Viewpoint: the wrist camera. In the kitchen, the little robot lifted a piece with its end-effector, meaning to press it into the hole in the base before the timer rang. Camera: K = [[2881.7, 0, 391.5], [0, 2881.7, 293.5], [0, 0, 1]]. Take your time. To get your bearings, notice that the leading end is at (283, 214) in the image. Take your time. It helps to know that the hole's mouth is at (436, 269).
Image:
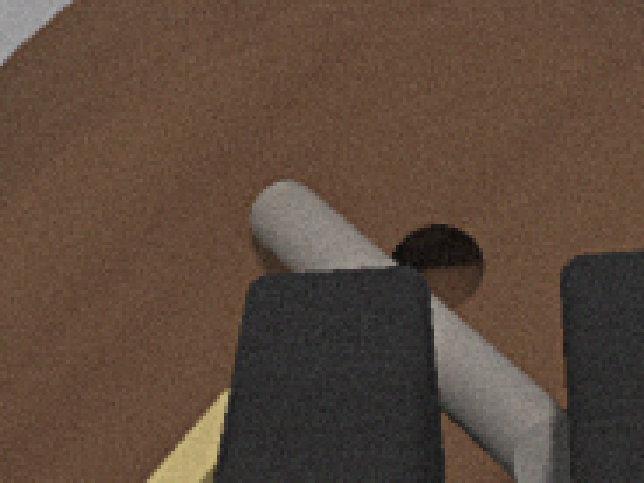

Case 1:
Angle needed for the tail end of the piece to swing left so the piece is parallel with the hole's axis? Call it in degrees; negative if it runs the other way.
17

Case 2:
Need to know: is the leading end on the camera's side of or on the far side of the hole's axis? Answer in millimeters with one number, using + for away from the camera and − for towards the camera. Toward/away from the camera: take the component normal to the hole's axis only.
-6.9
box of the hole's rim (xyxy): [388, 224, 484, 313]
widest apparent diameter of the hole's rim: 97 px
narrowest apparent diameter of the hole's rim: 88 px
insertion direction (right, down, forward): [-0.11, -0.41, 0.90]
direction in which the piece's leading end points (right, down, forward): [-0.41, -0.36, 0.84]
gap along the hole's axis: 1.7 mm
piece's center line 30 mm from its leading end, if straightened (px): (329, 439)
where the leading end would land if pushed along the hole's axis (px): (281, 203)
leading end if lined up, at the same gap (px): (439, 280)
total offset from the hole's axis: 10.8 mm
